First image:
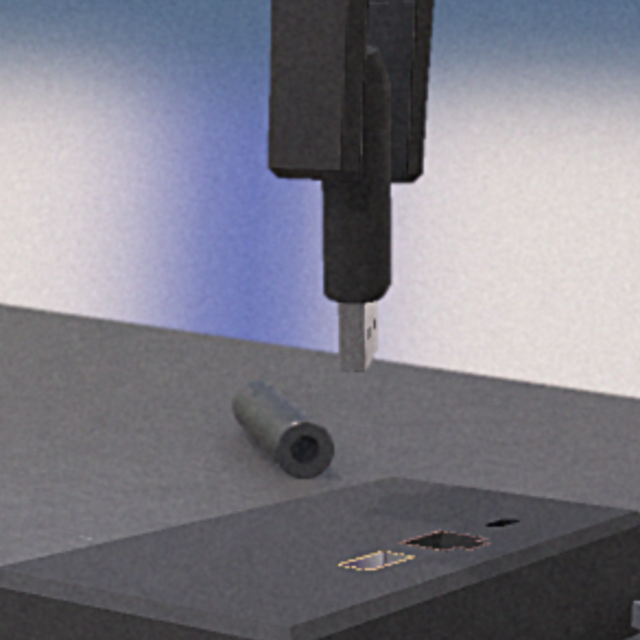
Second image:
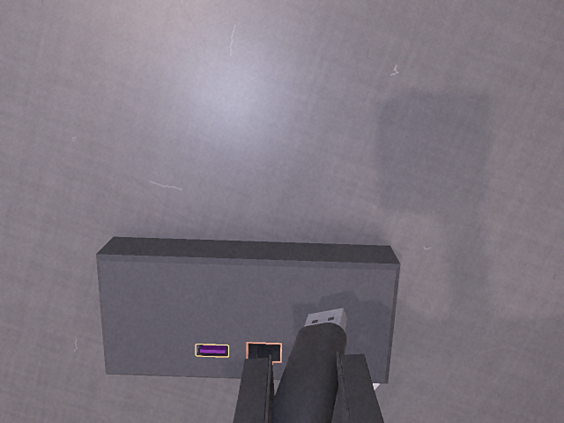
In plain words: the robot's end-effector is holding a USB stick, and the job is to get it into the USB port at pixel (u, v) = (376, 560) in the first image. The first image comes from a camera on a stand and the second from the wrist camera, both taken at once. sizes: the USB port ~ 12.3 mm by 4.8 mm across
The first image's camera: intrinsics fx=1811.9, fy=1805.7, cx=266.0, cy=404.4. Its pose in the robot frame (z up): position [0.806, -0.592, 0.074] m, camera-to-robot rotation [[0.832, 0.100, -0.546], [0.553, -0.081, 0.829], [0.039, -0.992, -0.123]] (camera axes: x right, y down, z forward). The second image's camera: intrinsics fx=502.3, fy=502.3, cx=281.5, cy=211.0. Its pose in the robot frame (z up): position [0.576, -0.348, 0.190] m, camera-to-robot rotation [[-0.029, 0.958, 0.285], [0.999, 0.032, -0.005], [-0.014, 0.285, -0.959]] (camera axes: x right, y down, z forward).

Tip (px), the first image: (358, 360)
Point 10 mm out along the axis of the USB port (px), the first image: (380, 491)
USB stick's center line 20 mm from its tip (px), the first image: (357, 244)
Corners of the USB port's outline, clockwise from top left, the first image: (339, 565), (383, 552), (413, 556), (369, 570)
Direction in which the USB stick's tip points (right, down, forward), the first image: [0.03, 0.94, 0.33]
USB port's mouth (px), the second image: (212, 350)
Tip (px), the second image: (327, 316)
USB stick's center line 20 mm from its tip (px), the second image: (317, 353)
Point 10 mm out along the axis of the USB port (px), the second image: (208, 365)
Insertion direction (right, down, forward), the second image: [0.01, -0.28, 0.96]
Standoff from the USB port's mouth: 23 mm
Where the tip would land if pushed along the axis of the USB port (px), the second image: (323, 285)
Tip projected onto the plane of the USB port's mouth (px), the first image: (352, 499)
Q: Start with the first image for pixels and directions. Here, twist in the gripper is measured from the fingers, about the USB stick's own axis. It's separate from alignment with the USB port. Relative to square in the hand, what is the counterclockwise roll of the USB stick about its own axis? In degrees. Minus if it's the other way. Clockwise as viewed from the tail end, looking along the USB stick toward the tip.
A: 16
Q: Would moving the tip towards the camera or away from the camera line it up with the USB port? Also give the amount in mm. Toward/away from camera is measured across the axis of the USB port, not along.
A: 50 mm towards
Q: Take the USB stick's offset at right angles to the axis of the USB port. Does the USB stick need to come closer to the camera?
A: Yes.
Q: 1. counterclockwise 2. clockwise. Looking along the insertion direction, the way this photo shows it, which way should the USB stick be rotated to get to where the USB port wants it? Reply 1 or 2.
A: 2
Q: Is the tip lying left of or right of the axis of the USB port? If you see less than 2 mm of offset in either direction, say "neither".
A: Left
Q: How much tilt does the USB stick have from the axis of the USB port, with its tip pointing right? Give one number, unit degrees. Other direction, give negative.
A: 3
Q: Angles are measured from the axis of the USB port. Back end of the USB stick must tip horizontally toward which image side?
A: Right
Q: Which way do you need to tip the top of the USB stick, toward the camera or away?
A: away
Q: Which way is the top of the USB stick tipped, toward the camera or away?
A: toward
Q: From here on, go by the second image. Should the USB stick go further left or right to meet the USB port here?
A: left
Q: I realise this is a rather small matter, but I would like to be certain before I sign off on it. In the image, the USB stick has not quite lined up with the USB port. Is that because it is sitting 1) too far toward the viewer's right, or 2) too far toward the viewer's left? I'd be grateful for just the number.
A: 1
